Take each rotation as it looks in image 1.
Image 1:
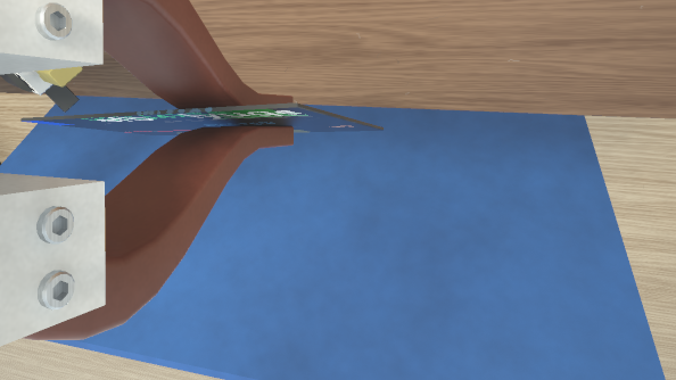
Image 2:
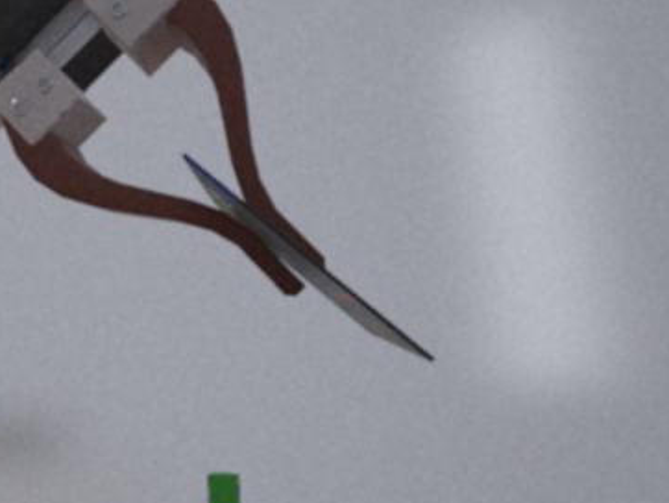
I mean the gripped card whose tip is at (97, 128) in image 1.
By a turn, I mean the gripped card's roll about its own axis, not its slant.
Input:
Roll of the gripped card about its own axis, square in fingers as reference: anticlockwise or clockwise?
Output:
Clockwise

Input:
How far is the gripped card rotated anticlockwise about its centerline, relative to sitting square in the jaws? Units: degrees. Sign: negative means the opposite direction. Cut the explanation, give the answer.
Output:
-6
